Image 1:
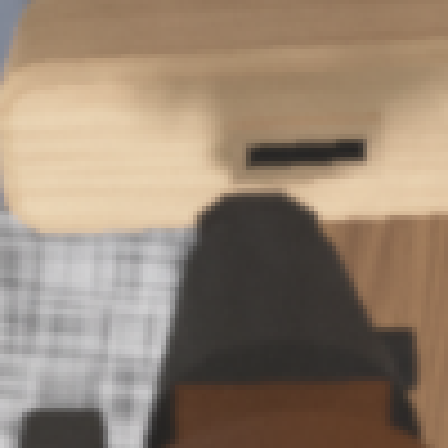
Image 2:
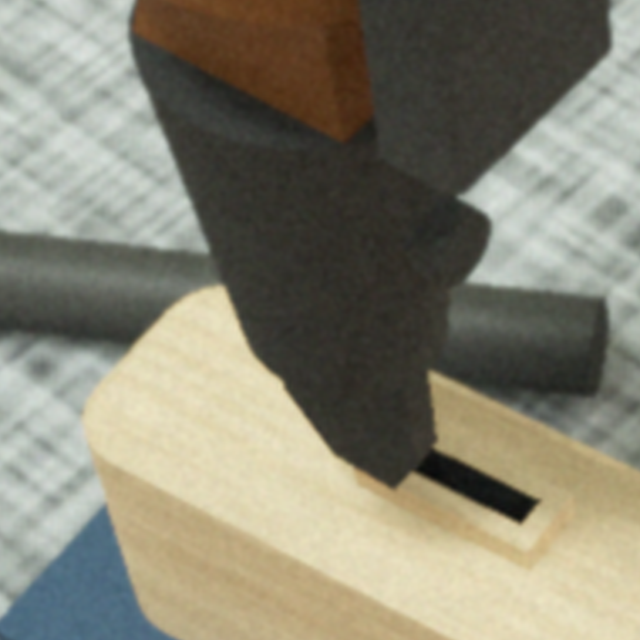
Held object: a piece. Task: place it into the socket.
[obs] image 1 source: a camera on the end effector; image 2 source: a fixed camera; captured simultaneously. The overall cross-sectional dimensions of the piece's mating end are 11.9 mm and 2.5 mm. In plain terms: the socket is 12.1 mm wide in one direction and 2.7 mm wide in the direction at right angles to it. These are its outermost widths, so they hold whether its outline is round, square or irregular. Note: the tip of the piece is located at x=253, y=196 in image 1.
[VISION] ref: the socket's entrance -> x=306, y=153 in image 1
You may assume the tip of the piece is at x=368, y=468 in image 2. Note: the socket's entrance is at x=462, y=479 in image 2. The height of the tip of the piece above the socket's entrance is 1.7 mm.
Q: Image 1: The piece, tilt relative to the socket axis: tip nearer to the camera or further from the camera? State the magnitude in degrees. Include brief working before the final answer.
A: If it were straight, the piece would be seen about 26° from end-on
It's seen about 26° from end-on
Its tail end leans 26 - 26 = 0°
Answer: 0°
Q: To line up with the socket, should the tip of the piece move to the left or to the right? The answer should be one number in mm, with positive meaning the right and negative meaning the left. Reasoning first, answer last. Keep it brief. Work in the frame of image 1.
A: Tip at x=253, y=196, socket at x=306, y=153
Gap along the axis ≈ 1.7 mm
Pushed straight in, it lands at x=252, y=189
Its miss has a component of 56.7 px to the left
Scale that way ≈ 9.91 px/mm
Offset = 56.7 / 9.91 = 5.7 mm
Answer: 5.7
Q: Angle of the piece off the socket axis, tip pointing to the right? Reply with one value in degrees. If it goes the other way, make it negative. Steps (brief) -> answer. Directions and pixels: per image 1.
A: Tip at x=253, y=196
30 mm back along its center line: x=271, y=351
If it were straight, that would be at x=262, y=353
The difference has a component of 9.1 px to the right
At about 11.91 px/mm, that's 9.1 / 11.91 = 0.8 mm
Its tail end leans asin(0.8 / 30) = 2° that way, so its tip points to the left
Answer: -2
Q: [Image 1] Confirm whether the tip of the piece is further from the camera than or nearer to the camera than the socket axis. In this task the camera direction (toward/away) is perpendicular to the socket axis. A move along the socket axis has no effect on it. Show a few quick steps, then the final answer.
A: Image 1: tip at x=253, y=196, socket at x=306, y=153
Image 2: tip at x=368, y=468, socket at x=462, y=479
Let g be the gap along the axis, d the offset away from image 1's camera, and s the offset to the right in image 1
s ≈ -5.7 mm
In image 1 it looks 3.5 mm out along the axis: 0.42 g + 0.91 d + 0.04 s = 3.5
In image 2 it looks 1.8 mm out along the axis: 0.61 g - 0.61 d - 0.51 s = 1.8
Solving: g = 1.6 mm, d = 3.4 mm
Answer: Further
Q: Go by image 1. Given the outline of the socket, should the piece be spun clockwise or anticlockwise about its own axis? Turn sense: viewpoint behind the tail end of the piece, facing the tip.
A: Anticlockwise
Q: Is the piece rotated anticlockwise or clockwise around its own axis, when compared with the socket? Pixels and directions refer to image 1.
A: Clockwise
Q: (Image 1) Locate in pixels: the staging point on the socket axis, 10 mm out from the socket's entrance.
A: x=312, y=197
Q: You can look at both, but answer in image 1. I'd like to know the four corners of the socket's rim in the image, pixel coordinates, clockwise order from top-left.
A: x=245, y=145, x=366, y=138, x=367, y=162, x=246, y=169
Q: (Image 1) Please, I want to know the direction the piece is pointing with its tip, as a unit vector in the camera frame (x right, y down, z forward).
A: [-0.01, -0.33, 0.95]
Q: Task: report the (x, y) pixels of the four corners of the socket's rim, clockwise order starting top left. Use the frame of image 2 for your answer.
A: x=405, y=433, x=542, y=500, x=521, y=526, x=384, y=458
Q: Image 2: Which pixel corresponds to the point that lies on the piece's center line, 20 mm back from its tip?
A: x=339, y=289
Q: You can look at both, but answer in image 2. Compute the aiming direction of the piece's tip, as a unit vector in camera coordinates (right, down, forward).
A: [-0.01, 0.61, 0.80]
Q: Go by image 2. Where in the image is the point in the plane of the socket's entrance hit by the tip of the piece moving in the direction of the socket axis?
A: x=371, y=481
